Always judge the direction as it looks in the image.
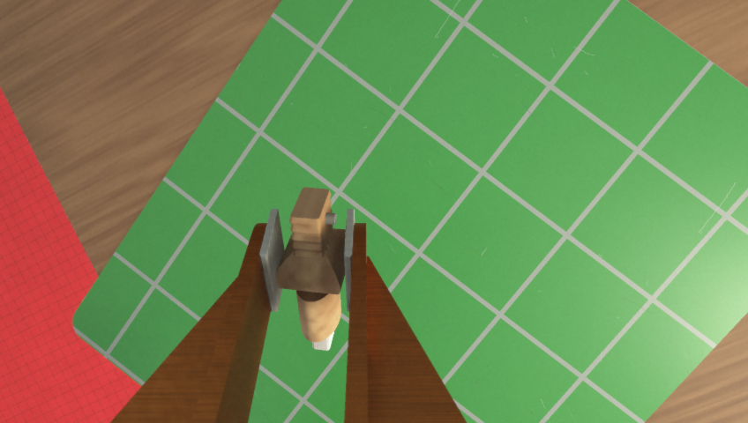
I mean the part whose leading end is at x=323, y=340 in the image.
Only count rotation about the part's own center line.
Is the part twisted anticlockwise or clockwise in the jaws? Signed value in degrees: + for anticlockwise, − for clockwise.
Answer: -8
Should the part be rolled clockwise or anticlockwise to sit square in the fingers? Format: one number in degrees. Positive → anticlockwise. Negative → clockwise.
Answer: 8
